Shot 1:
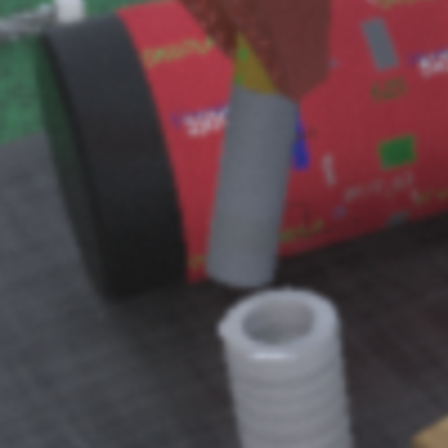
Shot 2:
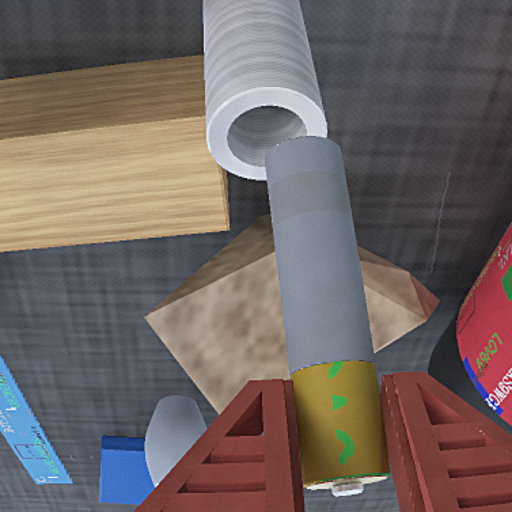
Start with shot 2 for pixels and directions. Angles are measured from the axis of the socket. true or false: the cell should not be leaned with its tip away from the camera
false

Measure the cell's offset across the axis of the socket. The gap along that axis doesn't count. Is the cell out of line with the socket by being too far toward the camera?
Yes

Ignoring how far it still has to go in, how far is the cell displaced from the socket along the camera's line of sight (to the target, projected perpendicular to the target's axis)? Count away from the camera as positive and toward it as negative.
-3.0 mm

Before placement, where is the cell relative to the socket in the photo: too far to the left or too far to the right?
It's too far to the right.

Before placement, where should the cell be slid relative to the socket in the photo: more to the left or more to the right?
It should be slid more to the left.
